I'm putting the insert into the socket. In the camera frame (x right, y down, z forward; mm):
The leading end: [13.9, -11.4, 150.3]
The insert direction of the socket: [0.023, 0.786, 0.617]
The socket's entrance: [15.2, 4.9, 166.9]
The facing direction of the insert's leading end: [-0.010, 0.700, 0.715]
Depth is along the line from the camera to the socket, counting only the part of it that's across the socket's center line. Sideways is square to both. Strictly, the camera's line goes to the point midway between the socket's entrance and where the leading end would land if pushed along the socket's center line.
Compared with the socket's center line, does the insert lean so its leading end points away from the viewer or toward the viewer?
away
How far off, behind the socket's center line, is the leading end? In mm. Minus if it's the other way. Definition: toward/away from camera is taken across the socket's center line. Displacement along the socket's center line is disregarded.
-3.1
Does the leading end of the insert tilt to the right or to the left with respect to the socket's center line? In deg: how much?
3° left
